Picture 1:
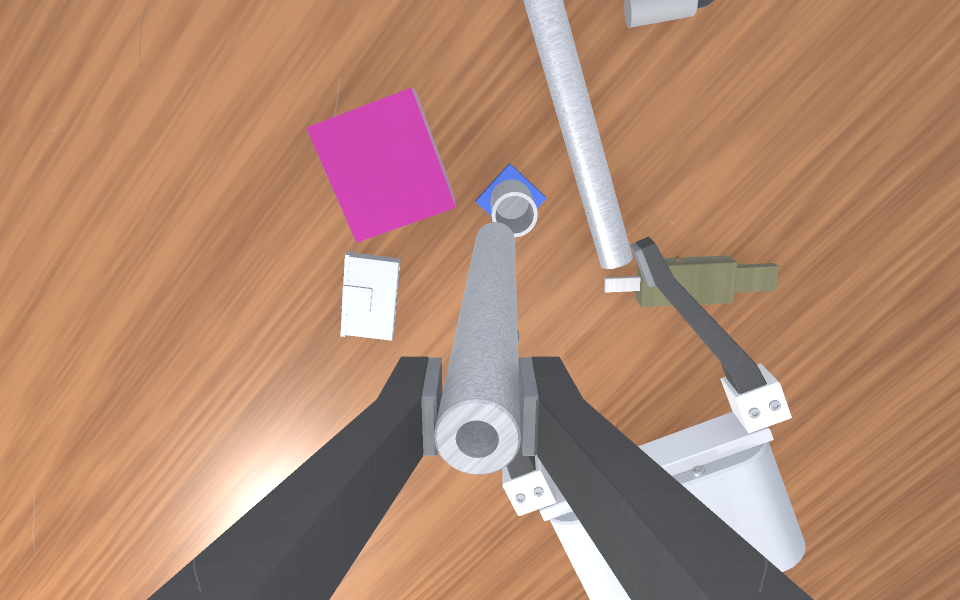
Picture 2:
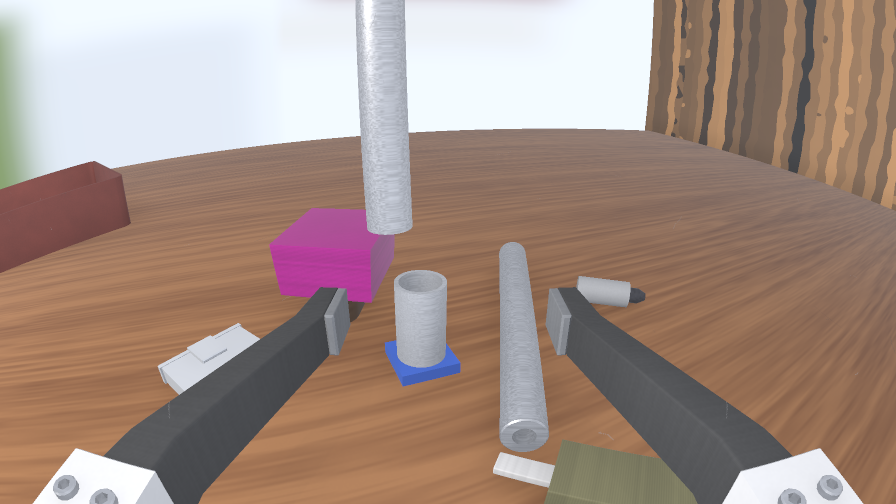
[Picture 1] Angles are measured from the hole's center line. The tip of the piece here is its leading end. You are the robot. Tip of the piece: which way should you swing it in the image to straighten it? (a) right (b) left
b

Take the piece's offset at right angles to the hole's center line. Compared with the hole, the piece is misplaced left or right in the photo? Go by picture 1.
Left

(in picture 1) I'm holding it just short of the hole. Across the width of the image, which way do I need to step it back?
To the right.

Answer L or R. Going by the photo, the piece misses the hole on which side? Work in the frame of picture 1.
L

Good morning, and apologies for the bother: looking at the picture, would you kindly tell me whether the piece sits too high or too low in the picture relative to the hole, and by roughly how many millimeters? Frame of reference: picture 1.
Too low, by 5 mm

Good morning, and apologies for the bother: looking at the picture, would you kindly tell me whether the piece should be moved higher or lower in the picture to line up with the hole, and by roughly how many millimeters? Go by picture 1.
Higher, by 5 mm

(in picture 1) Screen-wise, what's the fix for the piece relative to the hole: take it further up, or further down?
Take it further up on the screen.
